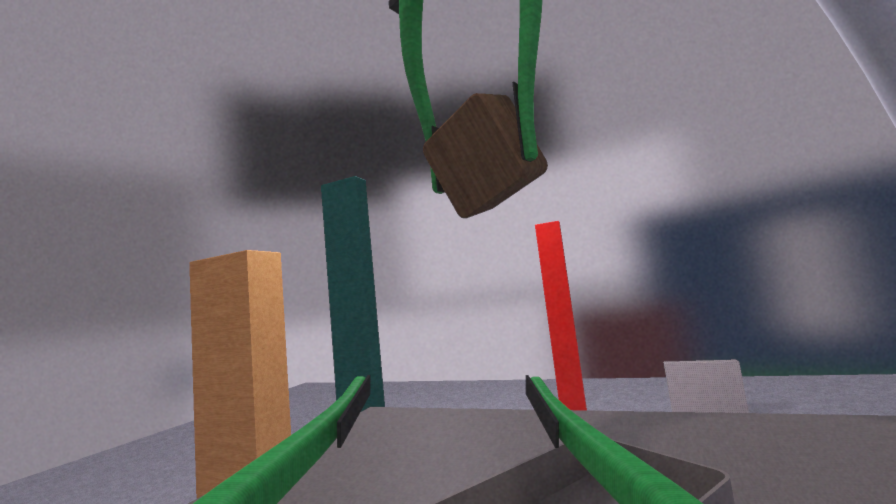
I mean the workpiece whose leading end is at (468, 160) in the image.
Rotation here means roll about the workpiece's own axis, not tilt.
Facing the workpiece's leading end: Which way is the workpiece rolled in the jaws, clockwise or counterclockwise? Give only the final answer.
counterclockwise
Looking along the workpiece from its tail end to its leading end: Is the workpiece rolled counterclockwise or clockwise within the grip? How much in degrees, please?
15.4 deg clockwise
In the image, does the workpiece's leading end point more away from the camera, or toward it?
toward
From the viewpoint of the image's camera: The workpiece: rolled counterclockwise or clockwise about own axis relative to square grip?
counterclockwise
